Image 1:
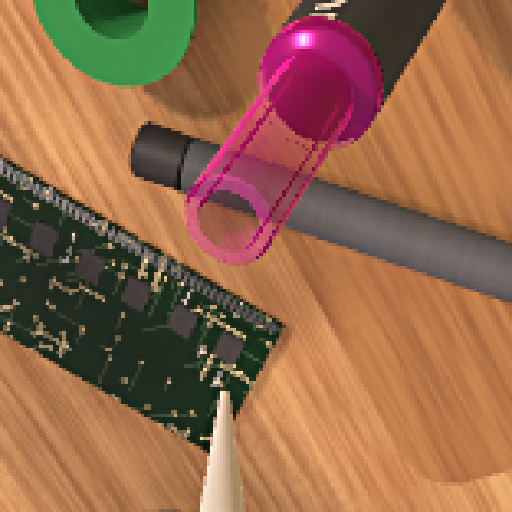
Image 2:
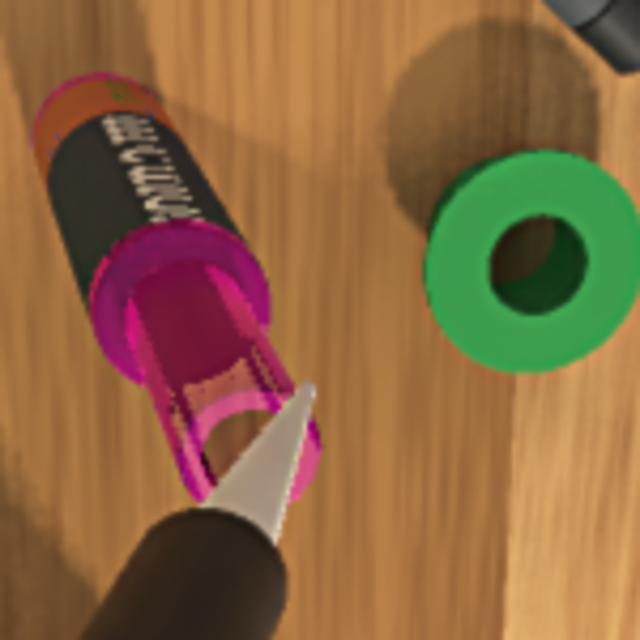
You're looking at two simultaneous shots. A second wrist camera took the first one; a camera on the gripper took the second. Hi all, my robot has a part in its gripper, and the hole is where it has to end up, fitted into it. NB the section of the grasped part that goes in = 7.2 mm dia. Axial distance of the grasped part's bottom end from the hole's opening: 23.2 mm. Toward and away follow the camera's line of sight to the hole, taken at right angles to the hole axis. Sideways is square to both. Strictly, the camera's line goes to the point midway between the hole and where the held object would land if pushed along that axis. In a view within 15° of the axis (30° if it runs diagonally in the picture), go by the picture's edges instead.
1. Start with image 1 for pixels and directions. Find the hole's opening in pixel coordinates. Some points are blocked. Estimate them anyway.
(228, 221)
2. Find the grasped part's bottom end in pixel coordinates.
(224, 395)
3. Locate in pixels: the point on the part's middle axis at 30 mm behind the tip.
(222, 502)
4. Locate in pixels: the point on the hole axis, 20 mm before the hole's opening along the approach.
(181, 290)
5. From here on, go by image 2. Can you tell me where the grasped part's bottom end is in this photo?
(307, 389)
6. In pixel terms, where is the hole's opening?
(250, 454)
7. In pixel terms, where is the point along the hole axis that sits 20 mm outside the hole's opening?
(290, 538)
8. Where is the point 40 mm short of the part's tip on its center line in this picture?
(215, 569)
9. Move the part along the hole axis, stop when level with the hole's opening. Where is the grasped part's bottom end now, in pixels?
(258, 305)
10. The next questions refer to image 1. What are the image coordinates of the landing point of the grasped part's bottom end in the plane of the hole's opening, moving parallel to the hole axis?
(274, 311)
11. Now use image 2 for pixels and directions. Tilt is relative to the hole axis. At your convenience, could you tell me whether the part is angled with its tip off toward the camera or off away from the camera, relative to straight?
Away
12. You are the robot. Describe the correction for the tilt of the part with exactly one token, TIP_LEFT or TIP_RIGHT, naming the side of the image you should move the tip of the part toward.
TIP_LEFT
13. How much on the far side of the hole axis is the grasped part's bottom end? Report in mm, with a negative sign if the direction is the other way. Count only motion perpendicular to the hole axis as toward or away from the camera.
-14.0
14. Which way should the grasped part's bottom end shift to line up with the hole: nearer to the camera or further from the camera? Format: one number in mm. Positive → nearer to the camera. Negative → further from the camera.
-14.0
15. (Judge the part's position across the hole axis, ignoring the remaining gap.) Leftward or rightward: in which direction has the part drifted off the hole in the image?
Rightward
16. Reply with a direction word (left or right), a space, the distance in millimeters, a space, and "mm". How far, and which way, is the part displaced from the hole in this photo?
right 7.5 mm
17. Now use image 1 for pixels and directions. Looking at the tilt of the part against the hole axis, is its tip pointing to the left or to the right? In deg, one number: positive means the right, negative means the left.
-13
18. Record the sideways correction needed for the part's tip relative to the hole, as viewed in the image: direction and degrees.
Right, 13°
